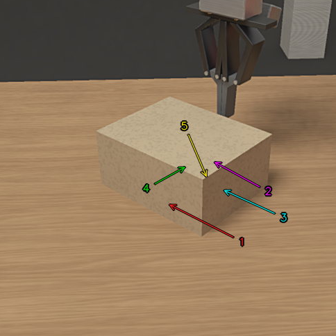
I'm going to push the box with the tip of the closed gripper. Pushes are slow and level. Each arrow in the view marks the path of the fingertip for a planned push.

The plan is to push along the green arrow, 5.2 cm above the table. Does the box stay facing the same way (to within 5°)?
No
